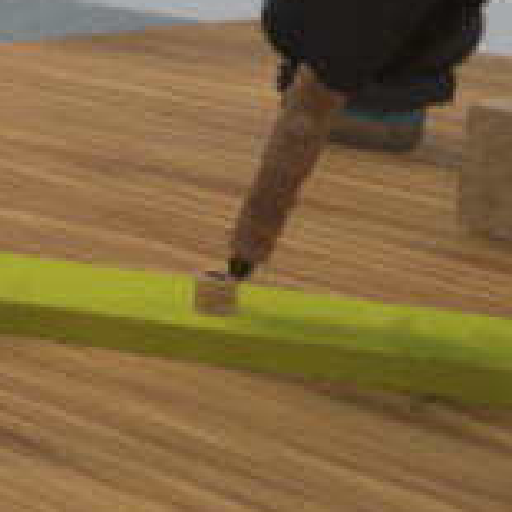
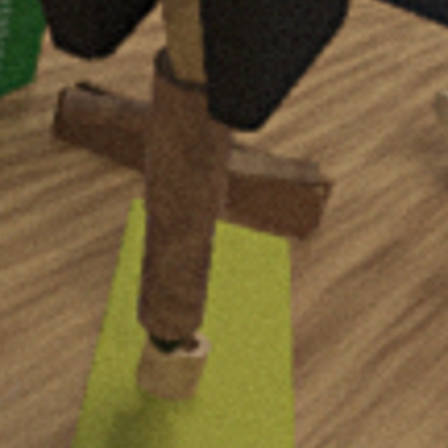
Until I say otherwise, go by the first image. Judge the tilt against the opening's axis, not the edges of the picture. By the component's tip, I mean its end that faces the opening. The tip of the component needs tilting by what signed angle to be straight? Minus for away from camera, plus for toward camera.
+11.7°

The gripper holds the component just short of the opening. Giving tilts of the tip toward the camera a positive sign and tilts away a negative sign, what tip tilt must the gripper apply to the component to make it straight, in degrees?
+11.7°

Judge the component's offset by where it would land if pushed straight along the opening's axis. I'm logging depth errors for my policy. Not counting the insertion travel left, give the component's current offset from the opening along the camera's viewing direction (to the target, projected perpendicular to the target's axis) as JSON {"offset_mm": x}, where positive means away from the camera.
{"offset_mm": -2.1}

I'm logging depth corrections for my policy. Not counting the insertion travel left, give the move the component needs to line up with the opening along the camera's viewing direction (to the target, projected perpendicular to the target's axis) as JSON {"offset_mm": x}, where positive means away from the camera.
{"offset_mm": 2.1}

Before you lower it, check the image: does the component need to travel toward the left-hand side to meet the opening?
Yes

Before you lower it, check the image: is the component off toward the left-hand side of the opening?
No

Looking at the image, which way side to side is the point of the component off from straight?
Left

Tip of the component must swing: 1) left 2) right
2

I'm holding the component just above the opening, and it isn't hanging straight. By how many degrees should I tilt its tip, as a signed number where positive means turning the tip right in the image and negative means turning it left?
17.3°
